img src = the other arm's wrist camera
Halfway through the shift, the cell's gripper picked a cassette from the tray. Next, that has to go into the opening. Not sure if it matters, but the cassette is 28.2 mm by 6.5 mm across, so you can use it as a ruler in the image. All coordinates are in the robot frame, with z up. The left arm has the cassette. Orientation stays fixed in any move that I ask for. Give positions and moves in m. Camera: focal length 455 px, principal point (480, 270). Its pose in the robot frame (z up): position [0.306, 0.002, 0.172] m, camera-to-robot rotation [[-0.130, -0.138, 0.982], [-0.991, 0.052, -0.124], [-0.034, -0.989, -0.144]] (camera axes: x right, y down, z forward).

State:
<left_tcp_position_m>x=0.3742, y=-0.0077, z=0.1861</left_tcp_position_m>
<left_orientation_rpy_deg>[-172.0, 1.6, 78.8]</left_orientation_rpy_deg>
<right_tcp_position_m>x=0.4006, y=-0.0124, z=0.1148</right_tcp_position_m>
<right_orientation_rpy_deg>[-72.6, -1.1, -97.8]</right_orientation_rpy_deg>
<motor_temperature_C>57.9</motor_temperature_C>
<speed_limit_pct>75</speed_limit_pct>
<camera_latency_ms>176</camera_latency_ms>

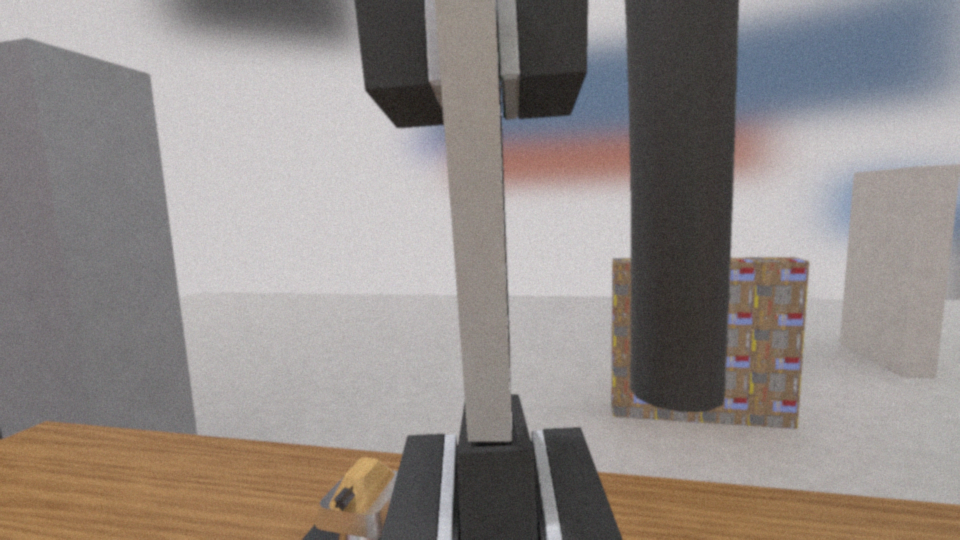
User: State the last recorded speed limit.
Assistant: 75%

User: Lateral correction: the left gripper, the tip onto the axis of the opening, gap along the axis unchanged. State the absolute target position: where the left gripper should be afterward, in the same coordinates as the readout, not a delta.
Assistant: x=0.3891, y=-0.0096, z=0.1840
